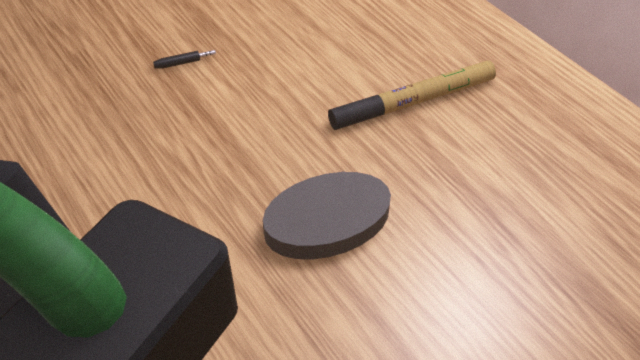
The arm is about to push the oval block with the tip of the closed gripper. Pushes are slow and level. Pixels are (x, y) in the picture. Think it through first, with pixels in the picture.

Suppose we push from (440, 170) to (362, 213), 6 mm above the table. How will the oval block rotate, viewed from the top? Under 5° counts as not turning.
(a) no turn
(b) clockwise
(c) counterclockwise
Center of mass: (327, 214)
Looking along the push, its line passes 12 mm left of the center of mass.
Pushing on the left turns it clockwise.
Answer: b
